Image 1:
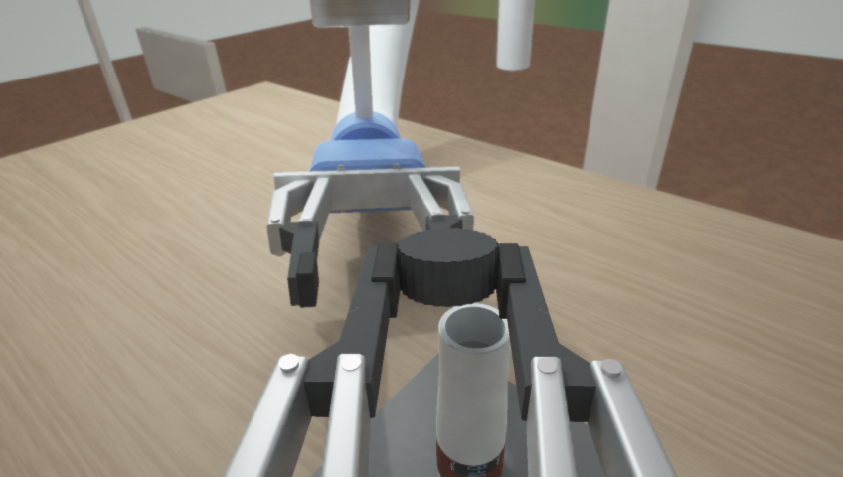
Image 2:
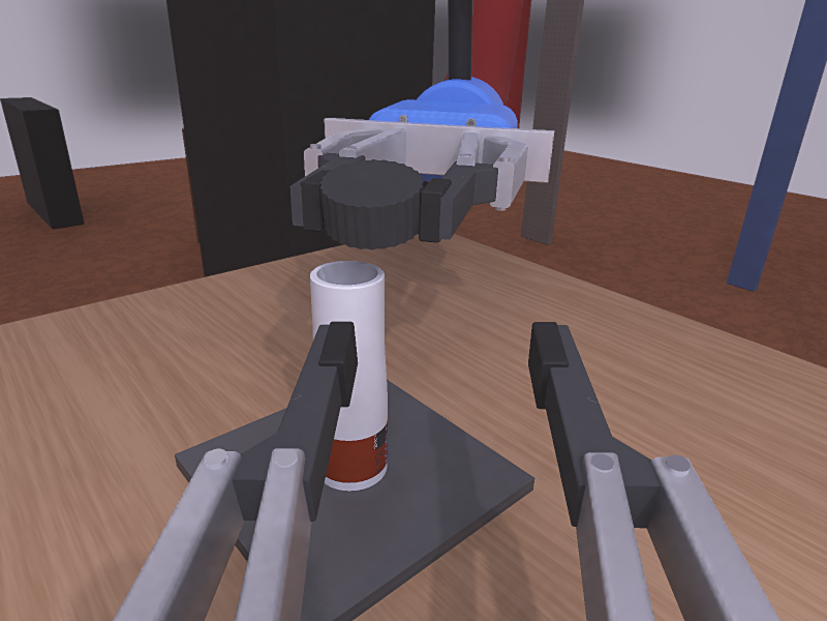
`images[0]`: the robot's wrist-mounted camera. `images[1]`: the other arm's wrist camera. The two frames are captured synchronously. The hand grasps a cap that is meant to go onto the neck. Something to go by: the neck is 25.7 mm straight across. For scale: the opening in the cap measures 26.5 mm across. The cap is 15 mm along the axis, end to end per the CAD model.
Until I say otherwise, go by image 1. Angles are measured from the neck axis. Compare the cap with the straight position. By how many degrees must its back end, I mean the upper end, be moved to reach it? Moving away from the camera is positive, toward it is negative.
-14°
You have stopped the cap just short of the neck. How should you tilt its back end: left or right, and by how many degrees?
Right, 2°
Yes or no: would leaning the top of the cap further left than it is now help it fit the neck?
no
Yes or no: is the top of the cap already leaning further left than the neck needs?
yes
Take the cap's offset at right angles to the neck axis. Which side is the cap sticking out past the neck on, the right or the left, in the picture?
left
